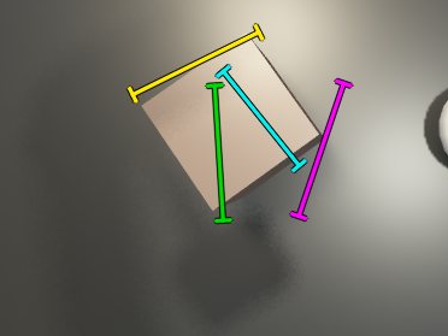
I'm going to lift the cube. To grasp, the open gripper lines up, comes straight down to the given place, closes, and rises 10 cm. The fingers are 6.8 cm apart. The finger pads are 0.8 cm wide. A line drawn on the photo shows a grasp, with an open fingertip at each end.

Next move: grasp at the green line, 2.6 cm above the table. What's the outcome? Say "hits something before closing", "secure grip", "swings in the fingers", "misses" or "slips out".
hits something before closing
